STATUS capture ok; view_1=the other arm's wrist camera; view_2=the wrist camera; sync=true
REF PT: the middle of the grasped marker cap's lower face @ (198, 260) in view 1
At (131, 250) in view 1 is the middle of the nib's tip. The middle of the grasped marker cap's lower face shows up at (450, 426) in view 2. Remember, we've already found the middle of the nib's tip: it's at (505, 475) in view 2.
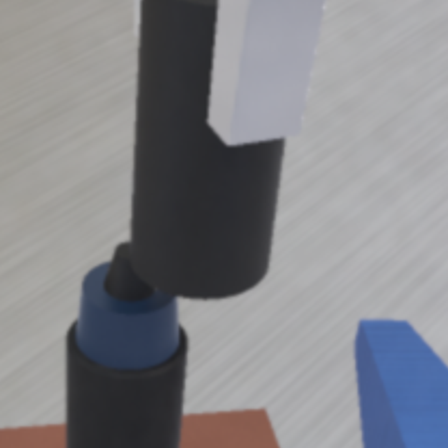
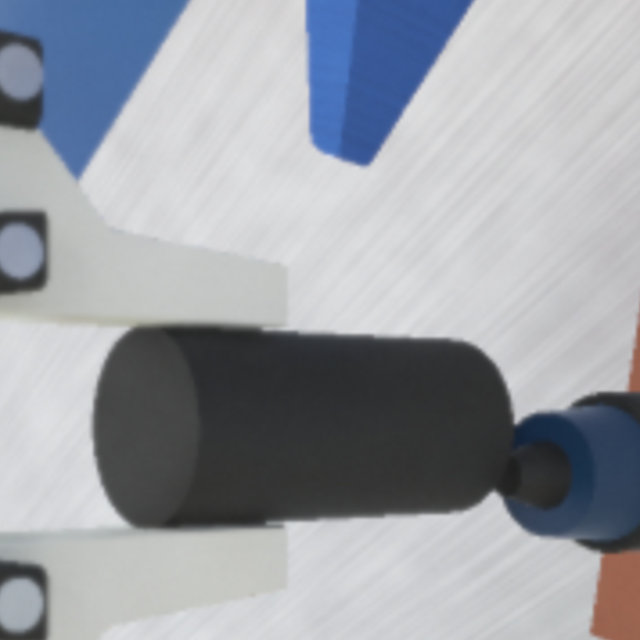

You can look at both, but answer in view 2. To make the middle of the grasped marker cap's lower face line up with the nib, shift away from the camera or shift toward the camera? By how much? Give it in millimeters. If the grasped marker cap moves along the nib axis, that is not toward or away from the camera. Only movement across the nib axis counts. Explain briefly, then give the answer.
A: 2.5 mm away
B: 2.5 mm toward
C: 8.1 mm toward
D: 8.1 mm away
View 2: leading end at (450, 426), nib at (505, 475)
View 1: leading end at (198, 260), nib at (131, 250)
Let g be the gap along the axis, d the offset away from view 2's camera, and s the offset downward in view 2
s ≈ -5.6 mm
In view 2 it looks 5.8 mm out along the axis: 0.68 g + 0.73 d + 0.02 s = 5.8
In view 1 it looks 9.6 mm across the axis (right is positive): 0.92 d - 0.39 s = 9.6
Solving: g = 0.0 mm, d = 8.1 mm
Answer: C
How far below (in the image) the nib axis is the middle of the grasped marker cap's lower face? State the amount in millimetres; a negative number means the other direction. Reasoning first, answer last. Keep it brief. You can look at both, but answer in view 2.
Leading end at (450, 426), nib at (505, 475)
Gap along the axis ≈ 0.2 mm
Pushed straight on, it lands at (451, 426)
Its miss has a component of 50.8 px up in the image
Scale that way ≈ 9.01 px/mm
Offset = 50.8 / 9.01 = 5.6 mm
Answer: -5.6
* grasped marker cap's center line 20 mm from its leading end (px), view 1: (210, 132)
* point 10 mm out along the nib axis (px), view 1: (134, 188)
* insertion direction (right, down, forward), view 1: [-0.02, 0.77, 0.63]
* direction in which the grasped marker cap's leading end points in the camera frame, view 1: [-0.02, 0.77, 0.63]
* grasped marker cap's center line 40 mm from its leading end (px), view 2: (150, 427)
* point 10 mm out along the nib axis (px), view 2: (438, 478)
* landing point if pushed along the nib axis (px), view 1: (198, 261)
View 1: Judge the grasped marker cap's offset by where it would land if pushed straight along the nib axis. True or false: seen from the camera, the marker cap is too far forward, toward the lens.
True
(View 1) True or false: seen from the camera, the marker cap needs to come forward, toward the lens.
False
